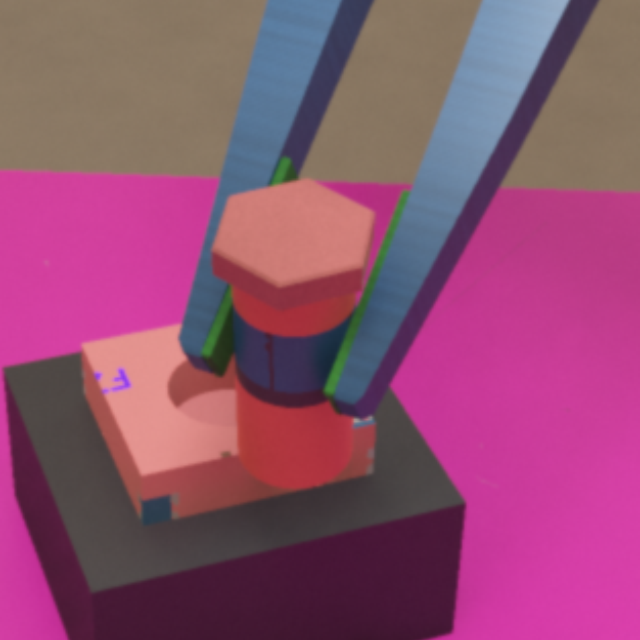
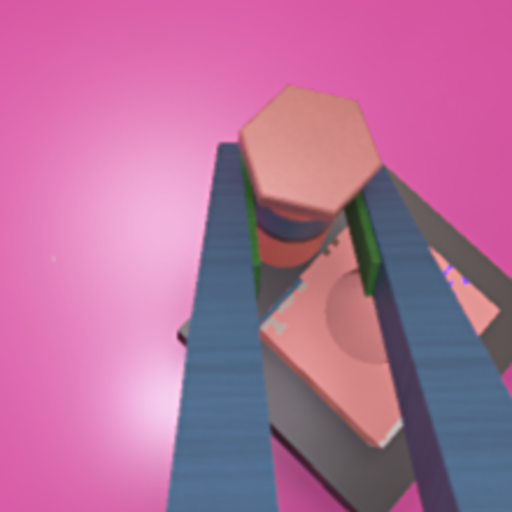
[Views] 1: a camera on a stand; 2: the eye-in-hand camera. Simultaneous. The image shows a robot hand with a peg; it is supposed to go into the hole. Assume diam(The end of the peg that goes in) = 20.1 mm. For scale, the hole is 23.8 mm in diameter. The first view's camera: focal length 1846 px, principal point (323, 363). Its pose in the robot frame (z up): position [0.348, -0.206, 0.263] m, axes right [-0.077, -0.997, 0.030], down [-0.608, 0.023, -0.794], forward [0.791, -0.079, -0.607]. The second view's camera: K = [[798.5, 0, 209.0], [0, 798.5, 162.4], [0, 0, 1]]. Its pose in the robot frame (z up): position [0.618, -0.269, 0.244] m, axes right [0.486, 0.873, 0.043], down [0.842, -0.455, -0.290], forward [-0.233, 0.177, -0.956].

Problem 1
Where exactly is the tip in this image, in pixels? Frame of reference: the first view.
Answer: (295, 446)
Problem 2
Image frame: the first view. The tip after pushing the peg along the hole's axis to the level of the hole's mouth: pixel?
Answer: (294, 484)
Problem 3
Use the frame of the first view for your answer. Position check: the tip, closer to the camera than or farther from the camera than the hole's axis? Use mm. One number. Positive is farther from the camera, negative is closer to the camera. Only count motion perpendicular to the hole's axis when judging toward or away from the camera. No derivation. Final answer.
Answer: -28
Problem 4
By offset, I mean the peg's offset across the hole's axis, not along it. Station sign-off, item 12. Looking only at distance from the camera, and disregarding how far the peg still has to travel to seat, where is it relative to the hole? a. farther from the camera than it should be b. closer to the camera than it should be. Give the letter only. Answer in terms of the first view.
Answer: b
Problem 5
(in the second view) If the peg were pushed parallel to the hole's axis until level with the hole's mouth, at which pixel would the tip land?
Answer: (278, 234)
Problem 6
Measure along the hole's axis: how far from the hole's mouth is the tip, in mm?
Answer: 9 mm
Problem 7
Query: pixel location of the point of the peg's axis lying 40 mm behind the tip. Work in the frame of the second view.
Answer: (304, 163)
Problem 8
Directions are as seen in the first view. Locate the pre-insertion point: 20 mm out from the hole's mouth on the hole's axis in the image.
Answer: (229, 300)
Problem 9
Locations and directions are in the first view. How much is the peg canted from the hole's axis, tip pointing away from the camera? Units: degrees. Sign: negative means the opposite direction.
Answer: +5.6
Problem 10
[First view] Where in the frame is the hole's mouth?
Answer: (229, 386)
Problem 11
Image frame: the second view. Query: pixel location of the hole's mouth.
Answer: (372, 314)
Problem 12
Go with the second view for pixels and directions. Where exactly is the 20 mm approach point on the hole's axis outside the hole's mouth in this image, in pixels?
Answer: (394, 304)
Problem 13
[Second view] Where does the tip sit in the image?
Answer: (282, 226)
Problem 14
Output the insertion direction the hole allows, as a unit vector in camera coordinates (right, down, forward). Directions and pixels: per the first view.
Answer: [-0.03, 0.79, 0.61]
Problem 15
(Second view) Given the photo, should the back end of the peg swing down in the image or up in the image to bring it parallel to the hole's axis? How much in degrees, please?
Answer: Down, 5.6 degrees
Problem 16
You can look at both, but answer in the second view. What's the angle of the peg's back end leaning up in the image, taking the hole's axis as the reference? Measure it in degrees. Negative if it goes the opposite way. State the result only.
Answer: +5.6
